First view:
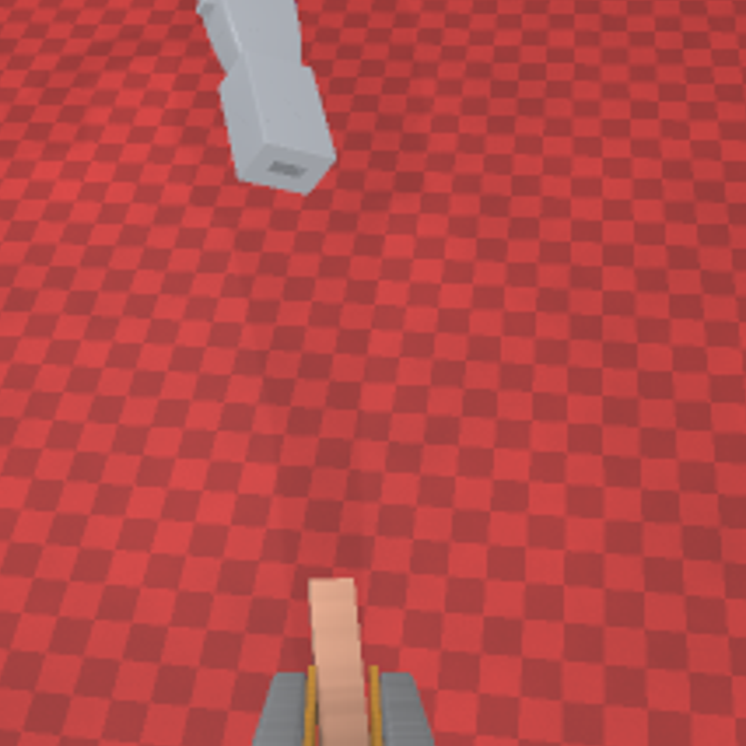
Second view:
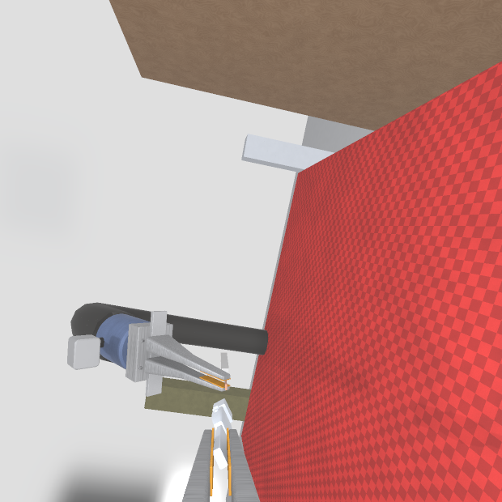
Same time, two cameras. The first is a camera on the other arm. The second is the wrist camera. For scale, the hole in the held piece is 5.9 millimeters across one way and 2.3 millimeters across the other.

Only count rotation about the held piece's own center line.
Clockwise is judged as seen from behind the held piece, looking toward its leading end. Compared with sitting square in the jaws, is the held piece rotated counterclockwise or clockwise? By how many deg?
counterclockwise, 25.7°

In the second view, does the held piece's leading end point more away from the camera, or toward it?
away

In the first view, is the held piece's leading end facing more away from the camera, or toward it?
toward
